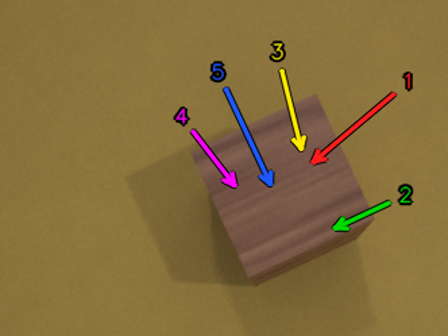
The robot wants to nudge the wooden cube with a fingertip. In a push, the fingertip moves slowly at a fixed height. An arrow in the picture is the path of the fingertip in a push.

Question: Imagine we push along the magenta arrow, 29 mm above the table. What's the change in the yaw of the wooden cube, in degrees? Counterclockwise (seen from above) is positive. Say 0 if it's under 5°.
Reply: 24
